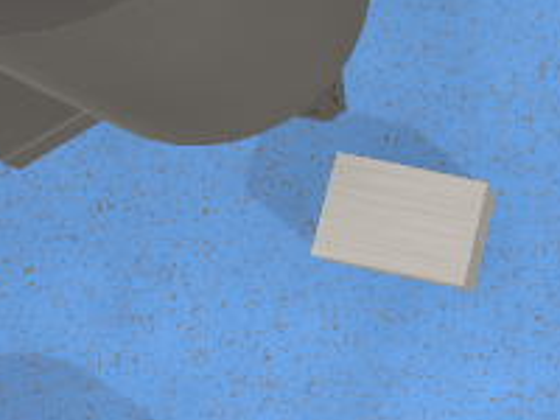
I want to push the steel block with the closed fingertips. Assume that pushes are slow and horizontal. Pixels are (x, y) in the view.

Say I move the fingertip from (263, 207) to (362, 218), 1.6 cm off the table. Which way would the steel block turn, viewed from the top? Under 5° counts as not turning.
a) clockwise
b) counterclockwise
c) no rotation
c

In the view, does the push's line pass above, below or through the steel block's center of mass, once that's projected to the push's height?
Through it

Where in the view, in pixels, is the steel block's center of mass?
(407, 224)

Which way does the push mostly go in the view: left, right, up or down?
right
